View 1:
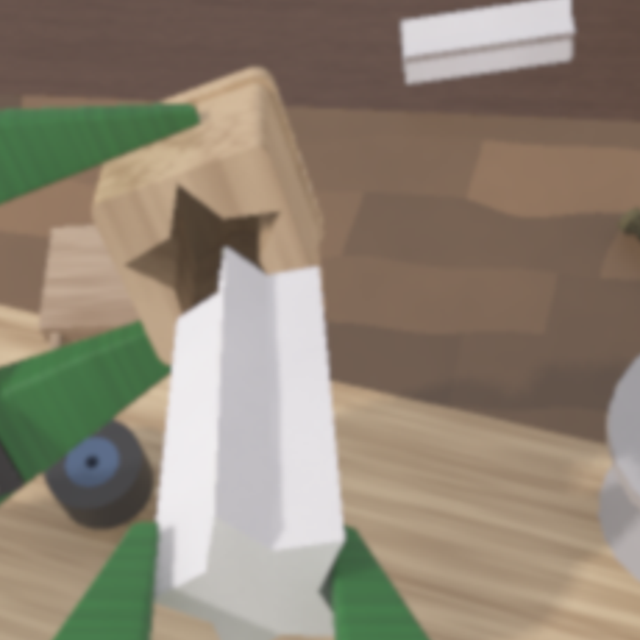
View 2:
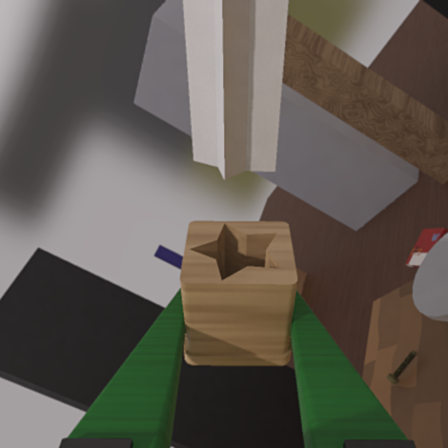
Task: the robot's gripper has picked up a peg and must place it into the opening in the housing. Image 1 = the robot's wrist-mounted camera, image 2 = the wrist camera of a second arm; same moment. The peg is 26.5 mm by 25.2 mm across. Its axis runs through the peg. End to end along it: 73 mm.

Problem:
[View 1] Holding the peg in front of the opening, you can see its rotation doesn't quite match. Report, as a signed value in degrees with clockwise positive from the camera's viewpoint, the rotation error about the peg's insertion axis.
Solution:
-2 degrees

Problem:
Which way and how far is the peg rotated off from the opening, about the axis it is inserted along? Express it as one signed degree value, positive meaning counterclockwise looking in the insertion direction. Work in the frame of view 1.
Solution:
+2°

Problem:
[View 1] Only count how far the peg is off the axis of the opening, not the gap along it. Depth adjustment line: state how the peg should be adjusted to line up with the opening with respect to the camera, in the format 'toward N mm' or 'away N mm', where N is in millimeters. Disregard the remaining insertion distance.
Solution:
away 4.4 mm

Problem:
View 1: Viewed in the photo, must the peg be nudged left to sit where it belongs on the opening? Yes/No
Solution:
Yes
